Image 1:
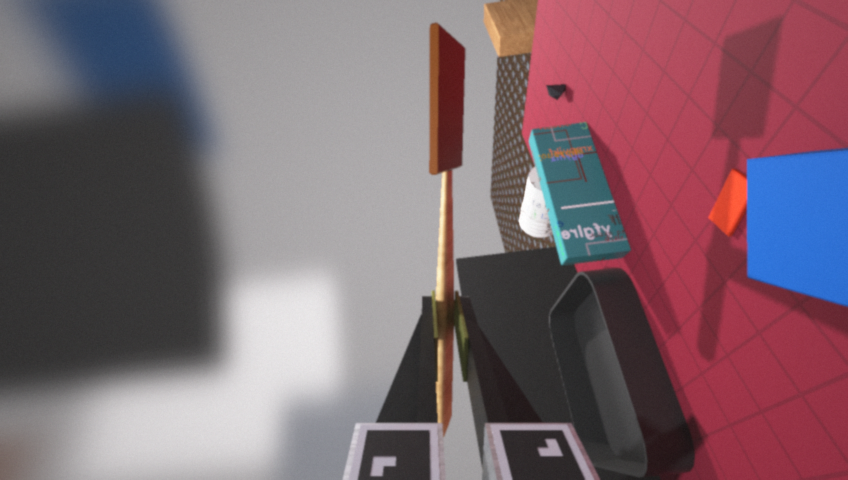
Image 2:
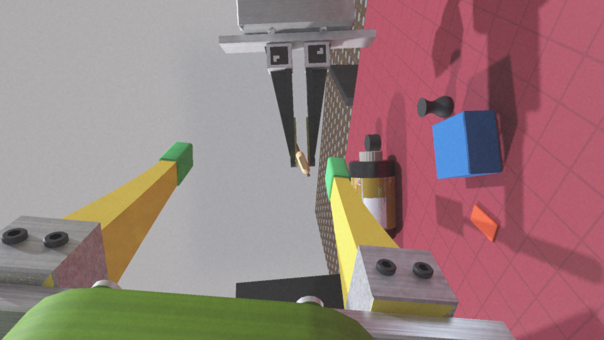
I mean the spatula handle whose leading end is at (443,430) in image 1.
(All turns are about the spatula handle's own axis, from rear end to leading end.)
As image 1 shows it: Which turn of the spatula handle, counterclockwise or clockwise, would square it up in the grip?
counterclockwise
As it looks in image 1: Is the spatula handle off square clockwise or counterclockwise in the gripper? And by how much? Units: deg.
clockwise, 20 deg
